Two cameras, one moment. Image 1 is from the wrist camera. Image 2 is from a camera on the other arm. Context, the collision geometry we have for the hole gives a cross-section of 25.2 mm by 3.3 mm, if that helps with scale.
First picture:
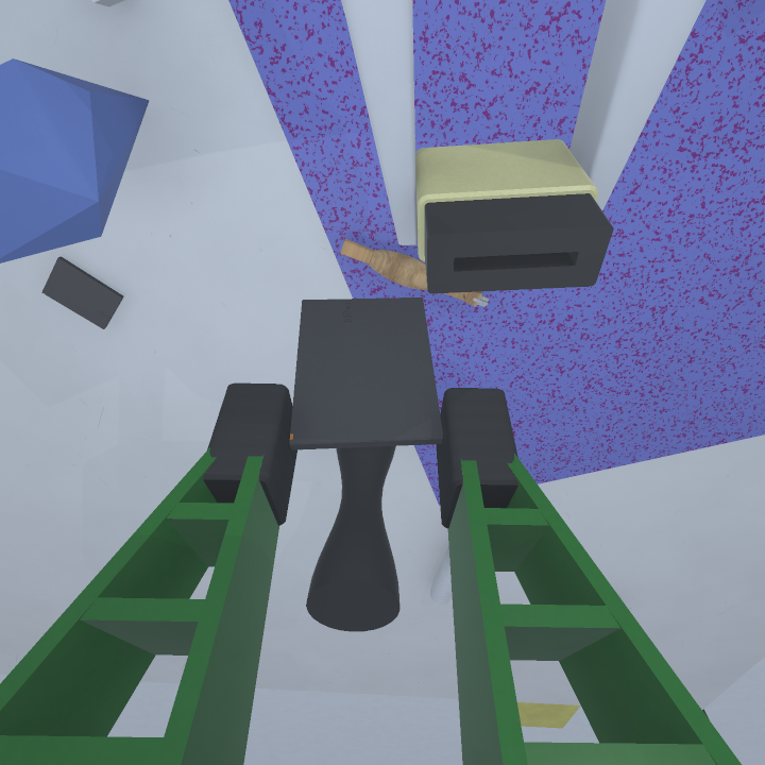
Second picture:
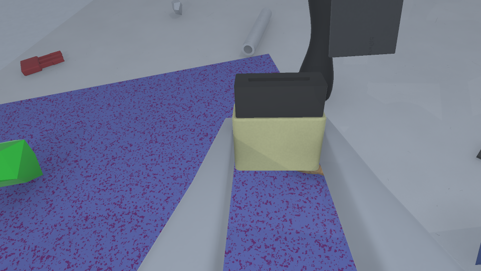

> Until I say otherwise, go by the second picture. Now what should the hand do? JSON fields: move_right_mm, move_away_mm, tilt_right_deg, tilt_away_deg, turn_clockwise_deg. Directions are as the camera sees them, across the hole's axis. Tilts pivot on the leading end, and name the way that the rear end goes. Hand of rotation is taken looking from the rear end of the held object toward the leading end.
{"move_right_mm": -30.1, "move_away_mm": -9.2, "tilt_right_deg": 5, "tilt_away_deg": -6, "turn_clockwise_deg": -5}
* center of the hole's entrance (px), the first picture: (514, 261)
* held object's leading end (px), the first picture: (363, 301)
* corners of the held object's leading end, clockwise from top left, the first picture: (302, 299), (422, 296), (421, 304), (303, 306)
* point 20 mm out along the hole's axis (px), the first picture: (535, 324)
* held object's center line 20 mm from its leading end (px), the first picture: (365, 382)
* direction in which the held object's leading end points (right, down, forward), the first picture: [-0.06, -0.80, 0.60]
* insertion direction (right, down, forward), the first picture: [0.01, -0.72, 0.69]
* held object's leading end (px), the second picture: (360, 55)
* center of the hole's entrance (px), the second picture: (279, 79)
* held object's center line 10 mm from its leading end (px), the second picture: (363, 27)
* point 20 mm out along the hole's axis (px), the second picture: (281, 27)
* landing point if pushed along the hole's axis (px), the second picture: (356, 75)
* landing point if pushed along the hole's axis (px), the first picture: (365, 277)
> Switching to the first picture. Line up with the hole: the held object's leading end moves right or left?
right
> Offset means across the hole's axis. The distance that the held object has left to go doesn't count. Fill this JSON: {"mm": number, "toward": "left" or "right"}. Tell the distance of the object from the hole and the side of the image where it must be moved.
{"mm": 31, "toward": "right"}
